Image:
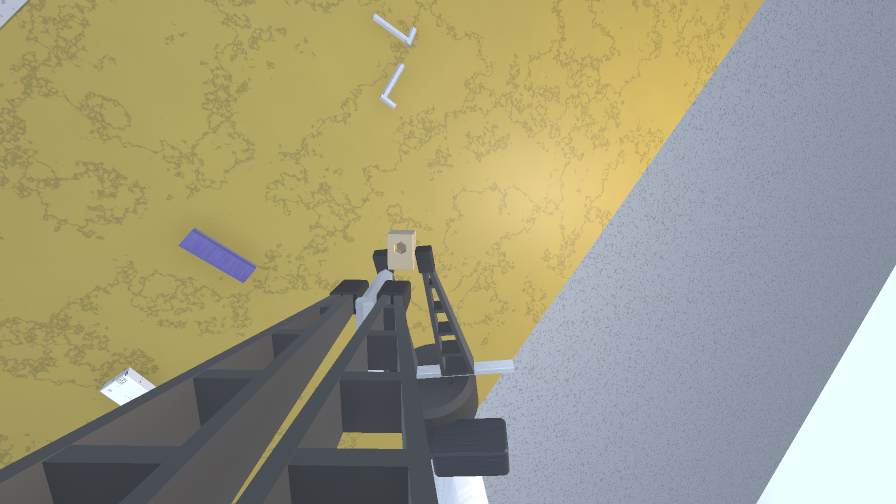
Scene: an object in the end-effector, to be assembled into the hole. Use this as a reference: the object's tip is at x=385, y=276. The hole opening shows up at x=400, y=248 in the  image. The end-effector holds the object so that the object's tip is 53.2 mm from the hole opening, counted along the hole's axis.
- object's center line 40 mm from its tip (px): x=365, y=309
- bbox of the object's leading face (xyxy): [379, 269, 392, 283]
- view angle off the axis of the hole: 14°
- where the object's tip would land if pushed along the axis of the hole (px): x=402, y=250
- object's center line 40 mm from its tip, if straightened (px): x=364, y=309
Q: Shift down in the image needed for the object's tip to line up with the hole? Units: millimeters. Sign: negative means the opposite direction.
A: -1.6
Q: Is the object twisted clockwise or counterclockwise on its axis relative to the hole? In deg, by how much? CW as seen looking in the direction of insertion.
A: 0°
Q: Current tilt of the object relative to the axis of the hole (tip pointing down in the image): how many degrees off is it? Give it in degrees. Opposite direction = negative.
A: 0
